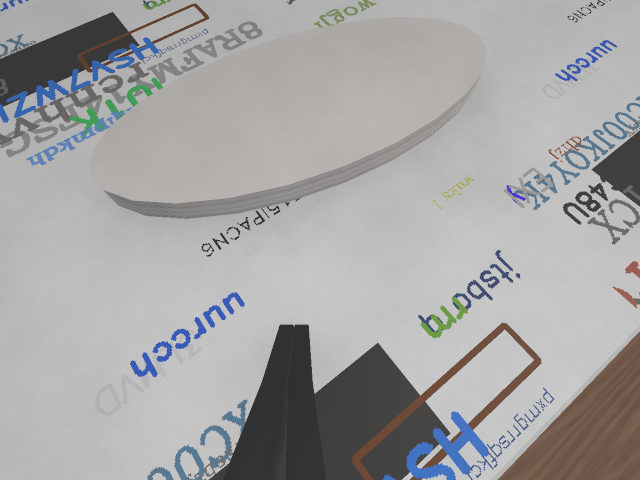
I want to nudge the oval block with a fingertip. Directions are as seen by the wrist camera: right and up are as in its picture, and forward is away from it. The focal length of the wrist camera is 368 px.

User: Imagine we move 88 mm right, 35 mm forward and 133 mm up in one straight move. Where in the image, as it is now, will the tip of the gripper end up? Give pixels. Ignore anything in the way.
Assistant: [495, 22]

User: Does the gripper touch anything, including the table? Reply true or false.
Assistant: false
